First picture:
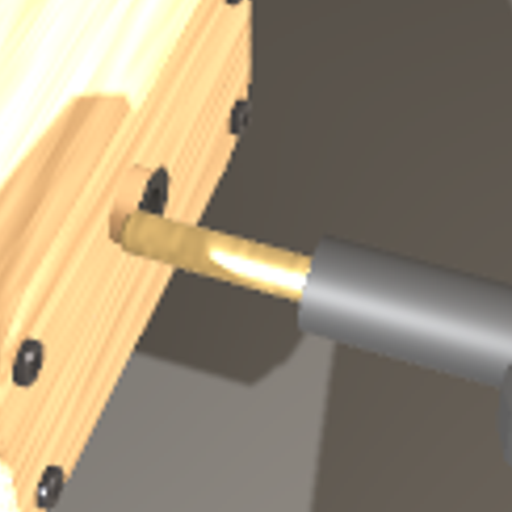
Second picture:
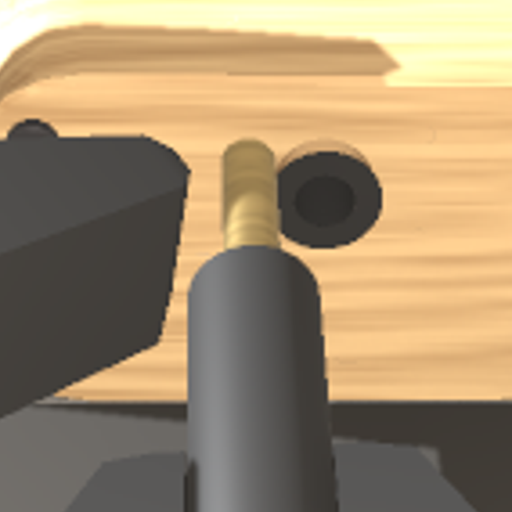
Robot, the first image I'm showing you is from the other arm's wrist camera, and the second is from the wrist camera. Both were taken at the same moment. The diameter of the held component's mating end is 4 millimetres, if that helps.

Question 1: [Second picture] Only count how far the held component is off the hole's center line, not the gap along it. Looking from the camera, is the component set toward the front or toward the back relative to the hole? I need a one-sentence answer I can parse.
It is set toward the front.
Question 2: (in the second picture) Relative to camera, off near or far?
Near
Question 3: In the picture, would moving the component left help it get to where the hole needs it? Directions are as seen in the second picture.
No
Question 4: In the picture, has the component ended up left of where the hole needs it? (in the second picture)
Yes
